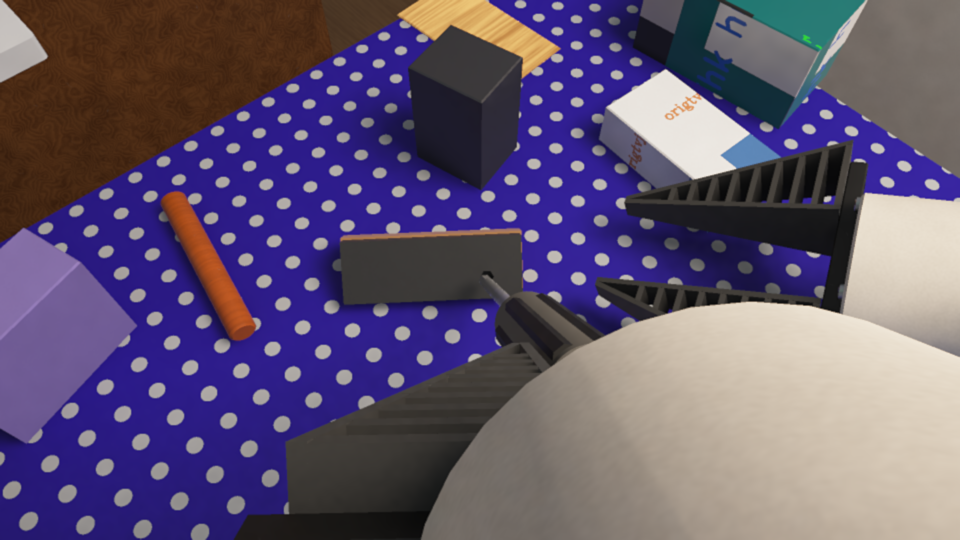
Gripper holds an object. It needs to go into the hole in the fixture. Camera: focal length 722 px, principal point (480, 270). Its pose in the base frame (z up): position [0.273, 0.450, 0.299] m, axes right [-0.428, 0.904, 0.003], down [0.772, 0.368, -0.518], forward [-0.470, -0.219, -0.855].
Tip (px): (484, 280)
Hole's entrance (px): (487, 276)
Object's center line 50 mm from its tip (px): (506, 302)
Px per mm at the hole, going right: 2.5
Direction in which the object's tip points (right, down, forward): [-0.13, -0.13, 0.98]

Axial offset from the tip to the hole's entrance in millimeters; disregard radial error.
Hard to tell from nearly end-on: about 0 to 12 mm. A side view would help.
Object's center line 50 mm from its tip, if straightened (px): (491, 307)
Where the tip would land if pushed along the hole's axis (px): (483, 276)

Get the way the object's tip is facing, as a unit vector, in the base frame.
[-0.50, -0.38, -0.77]

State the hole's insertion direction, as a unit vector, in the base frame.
[-0.57, -0.31, -0.76]

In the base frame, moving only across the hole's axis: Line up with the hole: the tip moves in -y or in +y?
+y

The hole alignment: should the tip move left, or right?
Right

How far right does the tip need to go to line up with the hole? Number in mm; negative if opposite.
1.4

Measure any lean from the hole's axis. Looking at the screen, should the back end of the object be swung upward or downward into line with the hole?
downward

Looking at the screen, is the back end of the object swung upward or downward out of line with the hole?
upward

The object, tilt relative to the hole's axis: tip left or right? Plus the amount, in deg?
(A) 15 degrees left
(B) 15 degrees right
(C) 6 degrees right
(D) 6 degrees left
D
